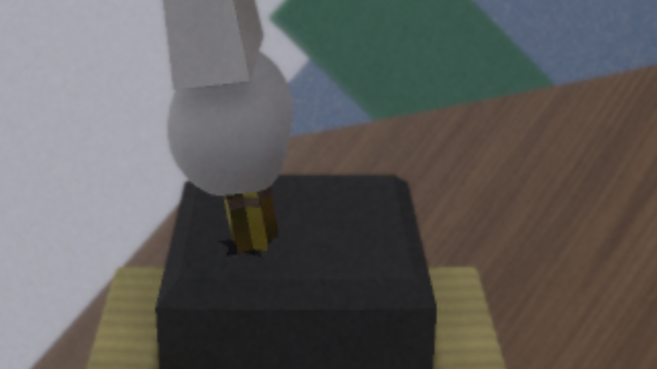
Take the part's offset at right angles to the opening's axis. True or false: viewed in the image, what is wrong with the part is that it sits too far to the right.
True

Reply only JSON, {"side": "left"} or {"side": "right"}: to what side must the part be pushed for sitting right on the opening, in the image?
{"side": "left"}

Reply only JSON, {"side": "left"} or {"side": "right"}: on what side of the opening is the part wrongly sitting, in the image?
{"side": "right"}

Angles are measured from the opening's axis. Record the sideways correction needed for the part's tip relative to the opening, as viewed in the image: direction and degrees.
Left, 9°

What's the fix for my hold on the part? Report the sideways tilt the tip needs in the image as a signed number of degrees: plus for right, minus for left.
-9°

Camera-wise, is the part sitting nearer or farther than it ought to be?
nearer

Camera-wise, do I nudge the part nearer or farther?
farther

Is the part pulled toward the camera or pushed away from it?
pulled
